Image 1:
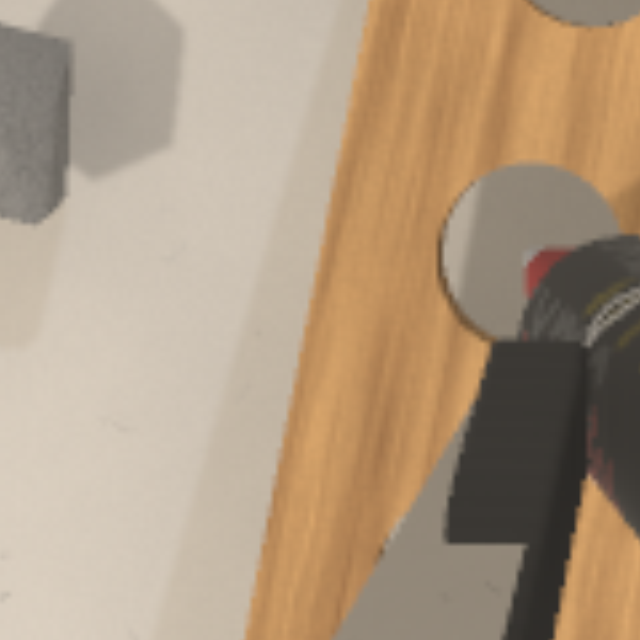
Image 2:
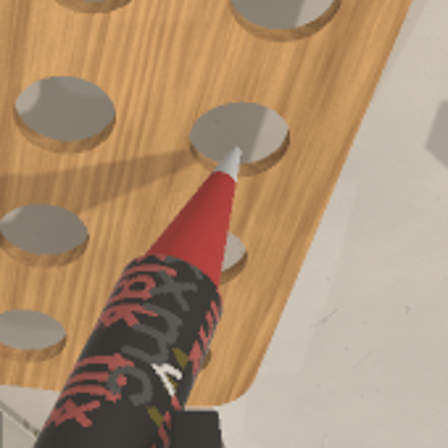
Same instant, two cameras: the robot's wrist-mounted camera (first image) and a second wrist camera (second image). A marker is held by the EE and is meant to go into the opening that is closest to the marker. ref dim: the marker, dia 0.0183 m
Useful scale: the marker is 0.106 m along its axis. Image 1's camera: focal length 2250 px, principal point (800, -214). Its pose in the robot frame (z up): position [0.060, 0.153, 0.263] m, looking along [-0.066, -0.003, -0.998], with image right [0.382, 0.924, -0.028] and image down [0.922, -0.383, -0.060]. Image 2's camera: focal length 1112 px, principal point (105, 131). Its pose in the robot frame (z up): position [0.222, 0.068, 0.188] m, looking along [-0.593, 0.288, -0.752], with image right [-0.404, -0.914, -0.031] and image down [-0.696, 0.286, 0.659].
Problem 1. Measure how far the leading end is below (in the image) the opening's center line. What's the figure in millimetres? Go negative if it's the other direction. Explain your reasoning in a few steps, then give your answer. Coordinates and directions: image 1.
Leading end at (532, 256), opening at (530, 257)
Gap along the axis ≈ 2.3 mm
Pushed straight in, it lands at (536, 253)
Its miss has a component of 4.2 px toward the top of the picture
Scale that way ≈ 9.57 px/mm
Offset = 4.2 / 9.57 = 0.4 mm
Answer: -0.4
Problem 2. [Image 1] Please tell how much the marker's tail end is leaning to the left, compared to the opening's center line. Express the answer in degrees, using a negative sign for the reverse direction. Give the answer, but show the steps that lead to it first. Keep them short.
Leading end at (532, 256)
30 mm back along its center line: (594, 315)
If it were straight, that would be at (484, 305)
The difference has a component of 107.4 px to the right
At about 10.88 px/mm, that's 107.4 / 10.88 = 9.9 mm
Its tail end leans asin(9.9 / 30) = 19° that way, so its leading end points to the left
Answer: -19
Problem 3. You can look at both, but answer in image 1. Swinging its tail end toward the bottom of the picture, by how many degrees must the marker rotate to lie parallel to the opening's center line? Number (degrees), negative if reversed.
-2
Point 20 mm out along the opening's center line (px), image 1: (499, 288)
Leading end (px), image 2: (236, 150)
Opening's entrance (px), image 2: (239, 140)
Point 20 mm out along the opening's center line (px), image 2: (245, 213)
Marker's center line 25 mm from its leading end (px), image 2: (198, 234)
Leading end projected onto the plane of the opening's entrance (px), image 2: (235, 142)
